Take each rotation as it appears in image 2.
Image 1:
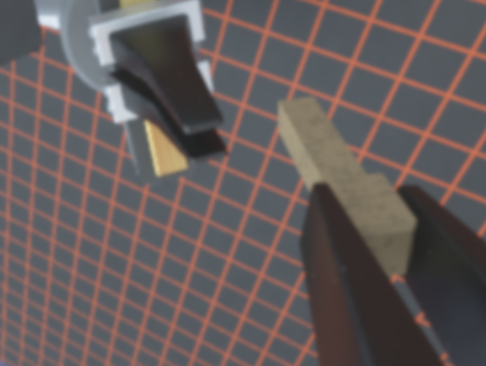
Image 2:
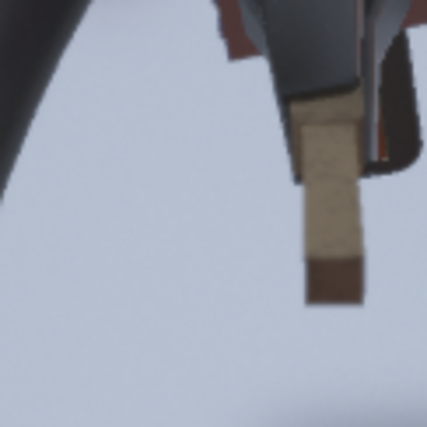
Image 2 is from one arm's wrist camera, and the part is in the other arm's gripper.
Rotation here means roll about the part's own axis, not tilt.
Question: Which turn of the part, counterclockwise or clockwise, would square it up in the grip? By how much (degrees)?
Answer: Counterclockwise, 9°
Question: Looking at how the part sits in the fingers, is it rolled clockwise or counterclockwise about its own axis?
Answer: Clockwise
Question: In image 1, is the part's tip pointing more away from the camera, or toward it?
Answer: Away
